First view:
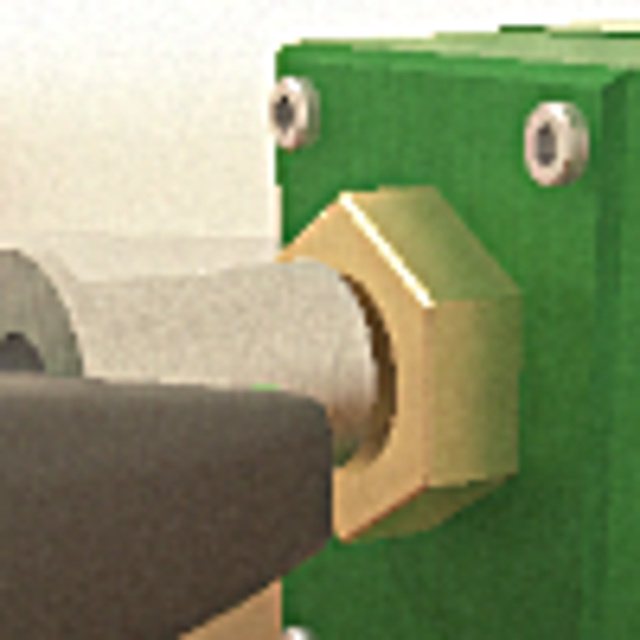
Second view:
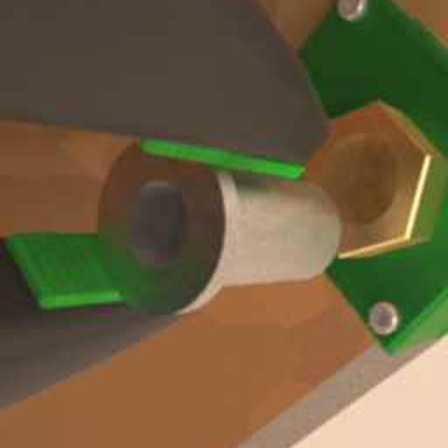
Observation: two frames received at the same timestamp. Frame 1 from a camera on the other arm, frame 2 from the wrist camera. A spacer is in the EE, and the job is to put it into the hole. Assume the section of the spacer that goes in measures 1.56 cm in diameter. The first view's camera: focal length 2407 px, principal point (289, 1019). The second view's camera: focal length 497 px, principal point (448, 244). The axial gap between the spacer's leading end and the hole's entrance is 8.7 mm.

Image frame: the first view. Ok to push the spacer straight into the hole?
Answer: No. Move the spacer 0.001 m down in the image and 0.010 m farther from the camera. Then slide it straight in.
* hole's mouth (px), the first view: (341, 374)
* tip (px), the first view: (316, 367)
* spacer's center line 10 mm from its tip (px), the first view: (201, 381)
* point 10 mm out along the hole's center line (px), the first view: (235, 388)
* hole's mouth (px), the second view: (357, 180)
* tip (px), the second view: (299, 230)
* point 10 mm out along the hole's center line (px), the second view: (321, 172)
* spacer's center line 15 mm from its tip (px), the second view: (224, 226)
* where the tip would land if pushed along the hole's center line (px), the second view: (332, 231)
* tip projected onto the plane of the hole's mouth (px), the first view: (411, 355)
